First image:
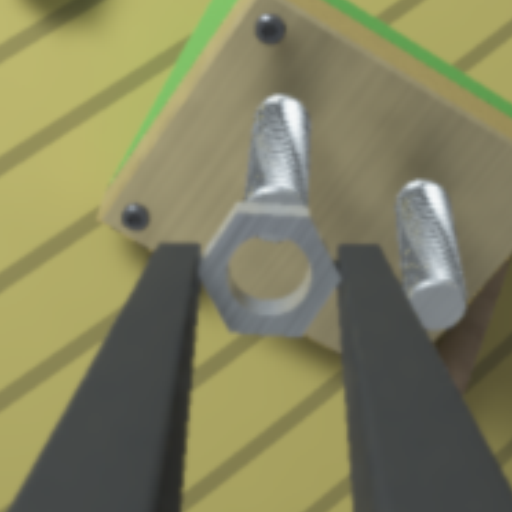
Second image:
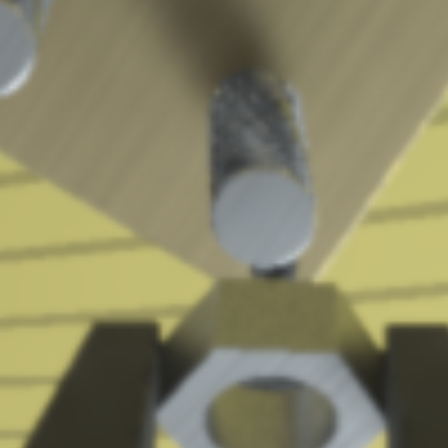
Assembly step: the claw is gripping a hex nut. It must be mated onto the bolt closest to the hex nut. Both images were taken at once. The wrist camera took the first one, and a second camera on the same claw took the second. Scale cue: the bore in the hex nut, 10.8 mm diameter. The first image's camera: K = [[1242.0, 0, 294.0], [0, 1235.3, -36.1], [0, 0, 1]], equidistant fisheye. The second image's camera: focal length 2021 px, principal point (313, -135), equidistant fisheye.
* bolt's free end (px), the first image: (274, 216)
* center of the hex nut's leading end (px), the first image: (268, 261)
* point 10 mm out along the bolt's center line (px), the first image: (272, 251)
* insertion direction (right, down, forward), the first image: [0.02, -0.32, 0.95]
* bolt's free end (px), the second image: (263, 218)
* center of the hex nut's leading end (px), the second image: (271, 347)
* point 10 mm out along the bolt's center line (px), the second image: (267, 258)
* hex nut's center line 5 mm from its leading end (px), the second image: (271, 390)
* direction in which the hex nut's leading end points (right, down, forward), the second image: [-0.01, -0.52, 0.85]
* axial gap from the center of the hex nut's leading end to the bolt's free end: 1.93 cm
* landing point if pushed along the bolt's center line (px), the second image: (264, 261)
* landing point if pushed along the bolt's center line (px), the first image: (274, 192)
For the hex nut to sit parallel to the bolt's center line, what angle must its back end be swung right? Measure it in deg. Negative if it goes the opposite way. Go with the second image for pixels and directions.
4
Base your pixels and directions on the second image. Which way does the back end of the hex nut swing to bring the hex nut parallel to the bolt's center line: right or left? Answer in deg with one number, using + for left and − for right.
-4
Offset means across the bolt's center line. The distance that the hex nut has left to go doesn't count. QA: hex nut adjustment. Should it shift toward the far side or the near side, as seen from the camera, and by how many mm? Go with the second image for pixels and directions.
Near side, 4.2 mm
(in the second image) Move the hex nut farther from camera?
No
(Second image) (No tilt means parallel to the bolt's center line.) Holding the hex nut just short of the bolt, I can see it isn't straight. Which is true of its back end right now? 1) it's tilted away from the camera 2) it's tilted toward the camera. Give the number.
1
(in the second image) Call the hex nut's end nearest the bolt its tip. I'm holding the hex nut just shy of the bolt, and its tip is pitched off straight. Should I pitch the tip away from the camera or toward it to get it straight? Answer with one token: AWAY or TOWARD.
AWAY
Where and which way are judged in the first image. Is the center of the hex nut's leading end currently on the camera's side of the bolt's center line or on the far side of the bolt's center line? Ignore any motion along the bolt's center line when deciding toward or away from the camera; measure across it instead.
camera's side
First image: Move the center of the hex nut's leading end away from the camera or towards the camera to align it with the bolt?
away
